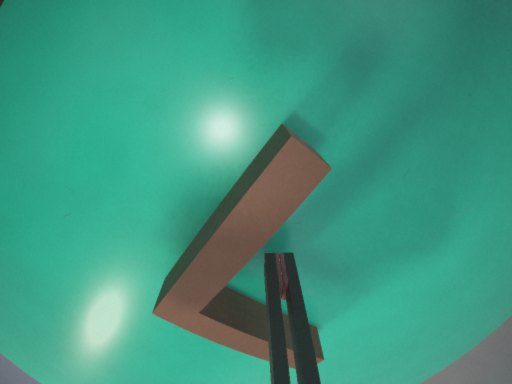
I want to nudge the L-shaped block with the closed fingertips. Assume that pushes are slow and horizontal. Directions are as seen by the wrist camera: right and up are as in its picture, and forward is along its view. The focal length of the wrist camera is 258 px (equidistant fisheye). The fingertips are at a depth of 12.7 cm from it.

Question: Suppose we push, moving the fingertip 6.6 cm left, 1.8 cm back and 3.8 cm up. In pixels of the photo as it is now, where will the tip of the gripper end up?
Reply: (134, 185)

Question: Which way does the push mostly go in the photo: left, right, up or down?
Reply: left

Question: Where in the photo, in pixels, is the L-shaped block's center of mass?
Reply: (242, 289)

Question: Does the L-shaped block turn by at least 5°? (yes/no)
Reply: yes
